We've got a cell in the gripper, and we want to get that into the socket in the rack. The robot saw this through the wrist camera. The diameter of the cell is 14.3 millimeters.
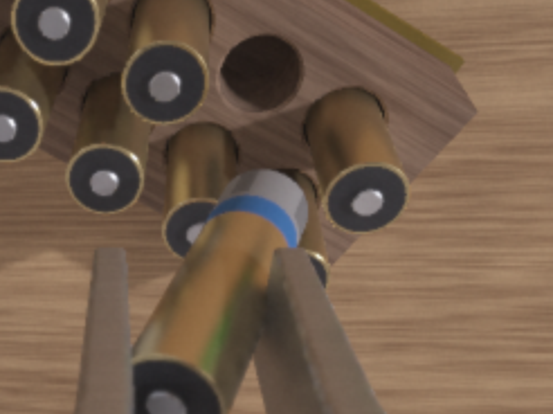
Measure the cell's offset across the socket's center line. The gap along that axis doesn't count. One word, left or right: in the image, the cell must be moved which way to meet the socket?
right
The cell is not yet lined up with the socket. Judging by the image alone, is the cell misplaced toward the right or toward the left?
Toward the left
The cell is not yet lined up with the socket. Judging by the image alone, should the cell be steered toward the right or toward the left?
Toward the right
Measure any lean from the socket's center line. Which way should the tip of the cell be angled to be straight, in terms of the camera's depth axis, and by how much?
Toward the camera, 5°
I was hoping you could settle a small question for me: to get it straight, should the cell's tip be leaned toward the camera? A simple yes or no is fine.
Yes
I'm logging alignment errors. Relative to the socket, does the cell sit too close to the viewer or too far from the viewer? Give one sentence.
It sits too far from the viewer.
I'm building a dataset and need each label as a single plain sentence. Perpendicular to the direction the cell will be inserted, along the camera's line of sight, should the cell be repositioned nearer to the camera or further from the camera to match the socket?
It should be repositioned nearer to the camera.
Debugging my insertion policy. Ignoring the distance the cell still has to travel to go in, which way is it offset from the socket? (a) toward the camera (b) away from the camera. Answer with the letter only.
b
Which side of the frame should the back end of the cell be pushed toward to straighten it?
Right
